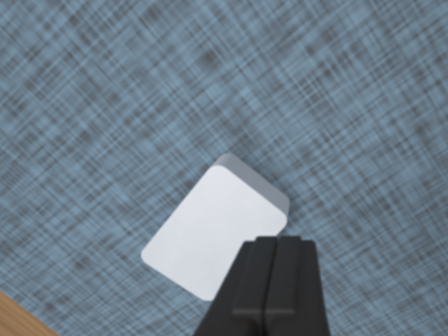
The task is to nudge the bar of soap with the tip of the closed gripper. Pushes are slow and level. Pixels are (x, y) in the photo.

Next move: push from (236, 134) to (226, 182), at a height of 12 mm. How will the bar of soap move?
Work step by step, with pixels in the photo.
In the photo, it goes mostly down.
The center of mass is at (217, 228).
The push's line passes through the center of mass.
Pushing down, through the center of mass, slides it with almost no turn.
Answer: It slides along with almost no turn.
